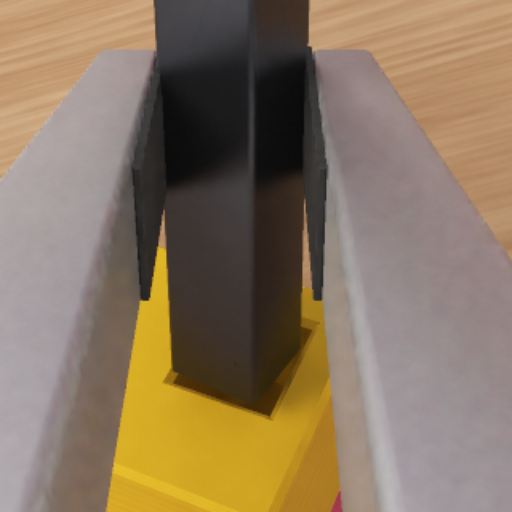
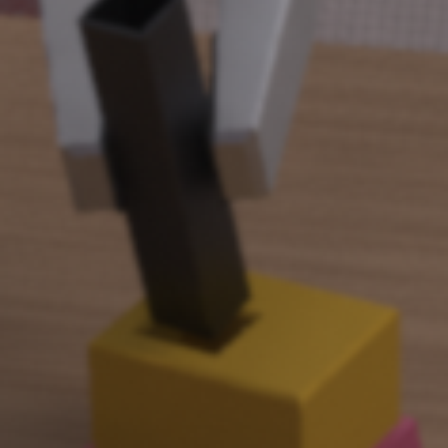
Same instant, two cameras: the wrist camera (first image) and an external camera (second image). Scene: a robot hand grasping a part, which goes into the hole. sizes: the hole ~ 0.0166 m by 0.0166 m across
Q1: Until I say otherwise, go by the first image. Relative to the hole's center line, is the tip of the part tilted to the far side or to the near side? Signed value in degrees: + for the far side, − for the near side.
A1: -11.7
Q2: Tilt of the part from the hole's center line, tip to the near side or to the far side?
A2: Near side
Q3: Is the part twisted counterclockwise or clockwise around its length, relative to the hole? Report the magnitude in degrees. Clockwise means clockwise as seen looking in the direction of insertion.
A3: Clockwise, 4.3°
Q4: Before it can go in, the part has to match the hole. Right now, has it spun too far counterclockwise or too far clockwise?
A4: clockwise
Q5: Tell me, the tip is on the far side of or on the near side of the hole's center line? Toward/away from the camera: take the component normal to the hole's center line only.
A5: Near side
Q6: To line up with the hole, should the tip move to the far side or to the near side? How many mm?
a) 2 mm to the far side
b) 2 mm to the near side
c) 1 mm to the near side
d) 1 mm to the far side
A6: a
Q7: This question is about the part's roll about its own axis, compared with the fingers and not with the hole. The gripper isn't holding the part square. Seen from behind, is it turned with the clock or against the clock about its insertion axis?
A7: It's turned with the clock.
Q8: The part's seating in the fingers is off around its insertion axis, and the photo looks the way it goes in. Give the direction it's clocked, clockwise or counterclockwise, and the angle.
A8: clockwise, 30.0°
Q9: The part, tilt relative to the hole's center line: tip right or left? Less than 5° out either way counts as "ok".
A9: Left
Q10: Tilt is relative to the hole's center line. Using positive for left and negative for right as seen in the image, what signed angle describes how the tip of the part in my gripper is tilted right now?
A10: 9.0°
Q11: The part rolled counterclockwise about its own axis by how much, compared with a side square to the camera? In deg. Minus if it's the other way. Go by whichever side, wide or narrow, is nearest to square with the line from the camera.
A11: -31.4
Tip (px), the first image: (237, 357)
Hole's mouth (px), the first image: (242, 352)
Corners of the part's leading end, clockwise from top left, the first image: (221, 314), (303, 345), (254, 405), (168, 369)
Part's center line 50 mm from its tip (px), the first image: (233, 58)
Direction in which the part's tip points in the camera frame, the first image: [0.00, 0.90, 0.44]
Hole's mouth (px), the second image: (197, 323)
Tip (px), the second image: (200, 308)
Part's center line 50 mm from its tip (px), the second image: (156, 119)
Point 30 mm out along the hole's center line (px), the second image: (192, 192)
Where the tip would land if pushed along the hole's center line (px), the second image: (201, 317)
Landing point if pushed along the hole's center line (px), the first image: (238, 365)
